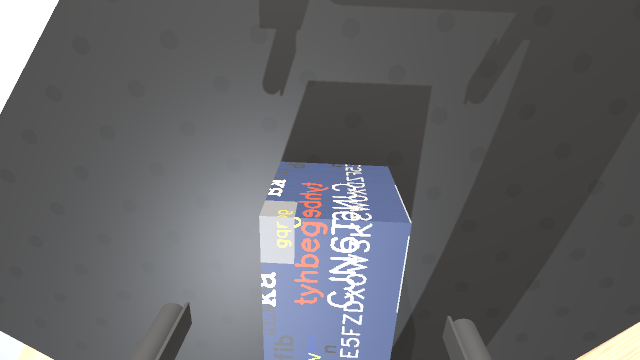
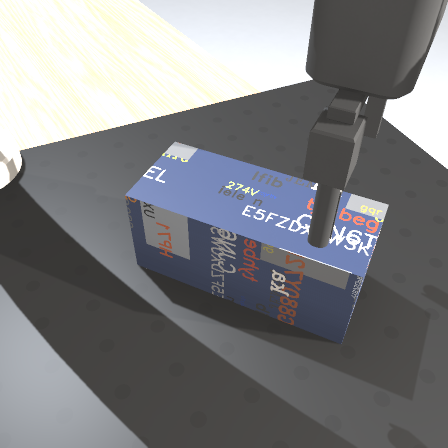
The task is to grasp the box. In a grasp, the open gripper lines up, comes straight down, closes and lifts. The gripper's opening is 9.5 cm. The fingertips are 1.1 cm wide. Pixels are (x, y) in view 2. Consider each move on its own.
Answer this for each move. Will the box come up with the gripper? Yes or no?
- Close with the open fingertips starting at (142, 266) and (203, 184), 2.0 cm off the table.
Yes
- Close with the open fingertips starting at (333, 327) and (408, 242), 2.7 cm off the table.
No
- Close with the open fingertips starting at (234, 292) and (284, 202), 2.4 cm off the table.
Yes
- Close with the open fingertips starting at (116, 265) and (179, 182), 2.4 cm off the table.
Yes
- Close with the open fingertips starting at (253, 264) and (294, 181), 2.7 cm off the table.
No
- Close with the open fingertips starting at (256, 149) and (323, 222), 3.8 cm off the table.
No
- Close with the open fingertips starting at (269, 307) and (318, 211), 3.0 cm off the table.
Yes
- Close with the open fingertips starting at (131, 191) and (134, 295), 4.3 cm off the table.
No
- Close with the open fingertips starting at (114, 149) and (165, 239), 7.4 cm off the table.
No
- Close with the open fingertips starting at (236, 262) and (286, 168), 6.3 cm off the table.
Yes
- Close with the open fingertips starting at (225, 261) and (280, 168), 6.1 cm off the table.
Yes
